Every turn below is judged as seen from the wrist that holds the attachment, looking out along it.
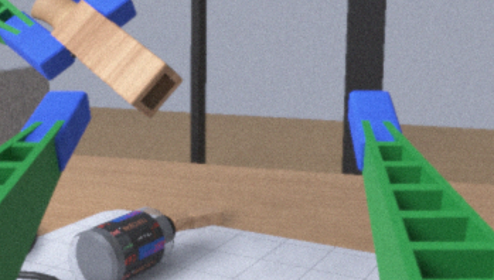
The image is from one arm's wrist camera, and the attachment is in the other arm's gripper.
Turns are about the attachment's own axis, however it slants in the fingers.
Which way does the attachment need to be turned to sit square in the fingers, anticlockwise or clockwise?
anticlockwise
